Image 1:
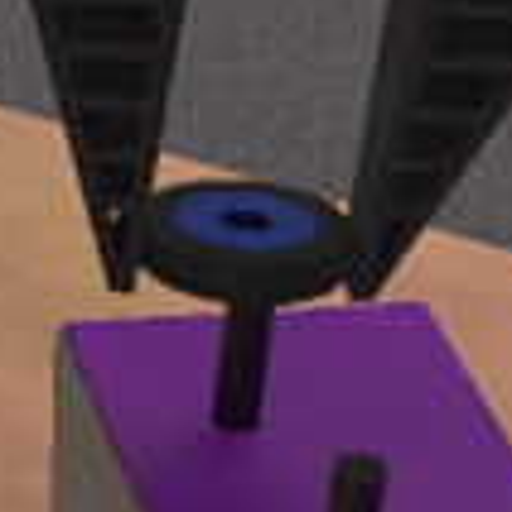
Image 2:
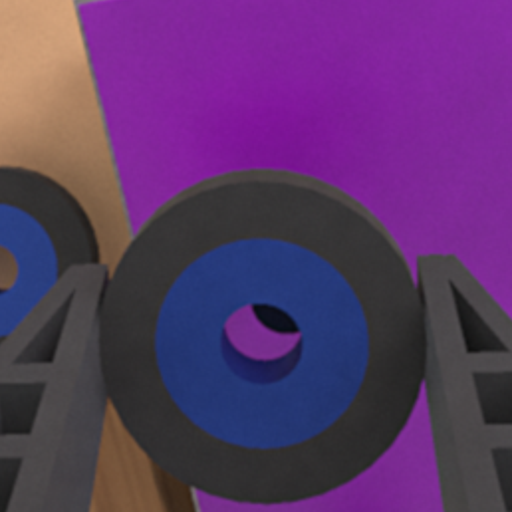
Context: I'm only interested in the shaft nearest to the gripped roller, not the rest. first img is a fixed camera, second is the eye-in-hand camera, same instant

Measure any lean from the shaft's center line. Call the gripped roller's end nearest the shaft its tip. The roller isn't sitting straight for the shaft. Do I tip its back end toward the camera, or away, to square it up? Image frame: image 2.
Away
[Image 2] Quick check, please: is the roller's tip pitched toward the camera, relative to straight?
No
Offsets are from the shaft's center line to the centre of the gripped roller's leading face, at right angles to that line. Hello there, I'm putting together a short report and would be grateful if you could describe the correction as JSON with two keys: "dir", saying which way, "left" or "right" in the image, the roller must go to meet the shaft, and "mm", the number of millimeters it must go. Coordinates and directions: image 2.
{"dir": "right", "mm": 3}
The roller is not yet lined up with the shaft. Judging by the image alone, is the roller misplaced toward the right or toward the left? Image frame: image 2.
Toward the left
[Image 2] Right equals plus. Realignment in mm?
3 mm
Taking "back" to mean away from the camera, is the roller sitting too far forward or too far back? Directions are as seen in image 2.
too far back
